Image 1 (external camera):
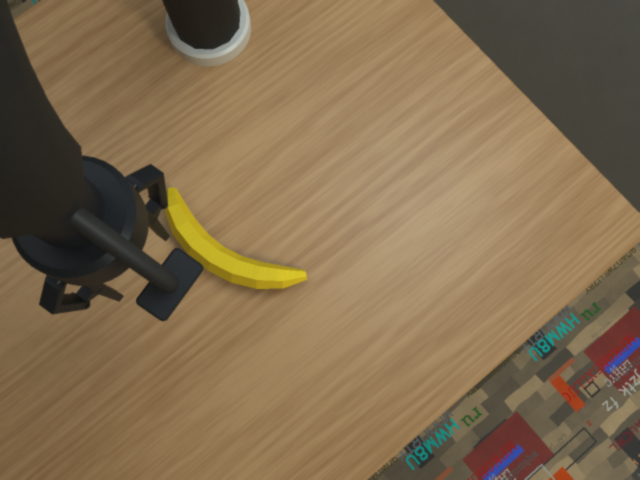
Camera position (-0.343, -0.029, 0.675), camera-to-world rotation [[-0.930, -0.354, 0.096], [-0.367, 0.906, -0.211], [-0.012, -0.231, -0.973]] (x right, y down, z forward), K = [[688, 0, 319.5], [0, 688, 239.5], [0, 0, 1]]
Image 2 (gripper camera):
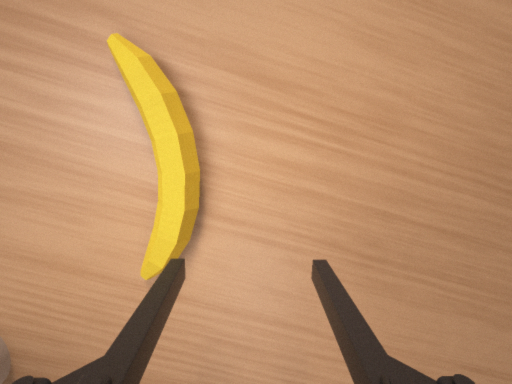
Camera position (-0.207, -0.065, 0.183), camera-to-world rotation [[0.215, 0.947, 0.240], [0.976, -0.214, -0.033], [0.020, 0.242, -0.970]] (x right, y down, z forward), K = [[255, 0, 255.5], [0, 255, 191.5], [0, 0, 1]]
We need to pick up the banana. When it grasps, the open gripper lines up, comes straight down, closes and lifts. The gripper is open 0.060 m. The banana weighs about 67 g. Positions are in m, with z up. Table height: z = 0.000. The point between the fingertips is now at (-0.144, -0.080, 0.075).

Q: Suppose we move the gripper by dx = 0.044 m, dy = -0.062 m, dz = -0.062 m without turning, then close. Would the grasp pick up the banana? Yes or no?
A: No
